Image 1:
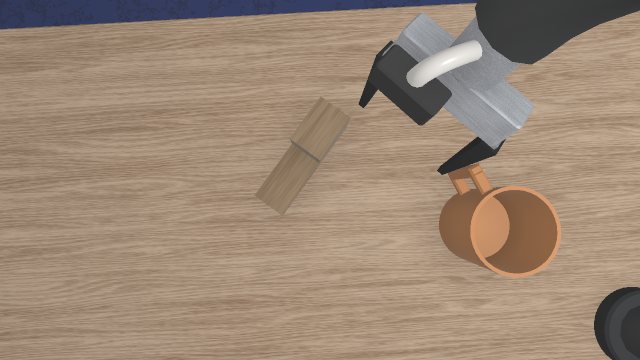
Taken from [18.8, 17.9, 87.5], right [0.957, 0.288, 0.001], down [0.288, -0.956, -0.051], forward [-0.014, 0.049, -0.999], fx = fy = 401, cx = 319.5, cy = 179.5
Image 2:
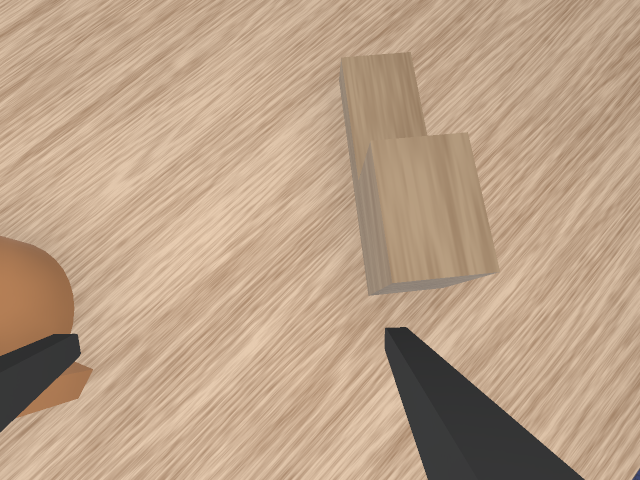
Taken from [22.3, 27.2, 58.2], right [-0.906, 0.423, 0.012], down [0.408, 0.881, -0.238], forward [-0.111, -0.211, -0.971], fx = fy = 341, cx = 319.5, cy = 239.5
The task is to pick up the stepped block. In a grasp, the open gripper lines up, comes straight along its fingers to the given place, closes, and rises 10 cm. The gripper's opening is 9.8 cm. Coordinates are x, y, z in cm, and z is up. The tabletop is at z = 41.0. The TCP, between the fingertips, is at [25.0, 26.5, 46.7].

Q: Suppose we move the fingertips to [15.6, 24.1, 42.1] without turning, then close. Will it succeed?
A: Yes
